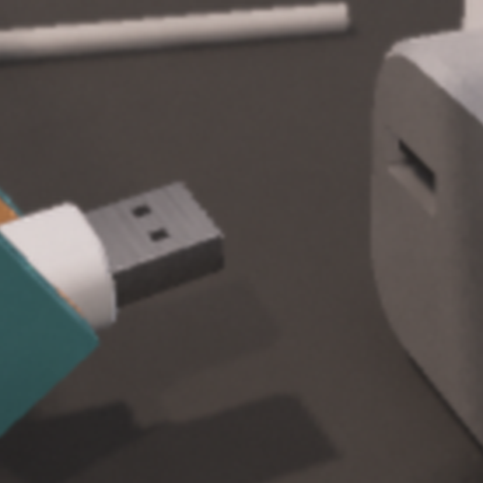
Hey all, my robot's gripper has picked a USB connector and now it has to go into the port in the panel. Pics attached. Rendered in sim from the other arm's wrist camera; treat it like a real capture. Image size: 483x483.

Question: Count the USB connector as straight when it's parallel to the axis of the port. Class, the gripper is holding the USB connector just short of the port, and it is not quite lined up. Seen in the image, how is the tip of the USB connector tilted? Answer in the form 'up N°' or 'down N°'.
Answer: up 6°

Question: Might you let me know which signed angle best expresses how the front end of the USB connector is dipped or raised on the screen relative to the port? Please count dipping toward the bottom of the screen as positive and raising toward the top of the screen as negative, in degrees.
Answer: -6°

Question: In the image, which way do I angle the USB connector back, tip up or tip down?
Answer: Tip down

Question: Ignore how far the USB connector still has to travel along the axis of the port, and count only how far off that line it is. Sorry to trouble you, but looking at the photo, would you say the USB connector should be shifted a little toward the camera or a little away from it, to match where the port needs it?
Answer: toward

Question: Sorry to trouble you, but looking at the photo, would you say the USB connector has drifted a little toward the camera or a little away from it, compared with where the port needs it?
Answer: away

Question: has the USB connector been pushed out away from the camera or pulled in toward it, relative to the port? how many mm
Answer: pushed out away from the camera, 3 mm

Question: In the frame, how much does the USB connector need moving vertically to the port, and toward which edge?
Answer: 1 mm, toward the top edge

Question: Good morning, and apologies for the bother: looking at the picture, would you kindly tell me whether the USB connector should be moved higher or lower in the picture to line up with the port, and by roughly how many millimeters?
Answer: Higher, by 1 mm
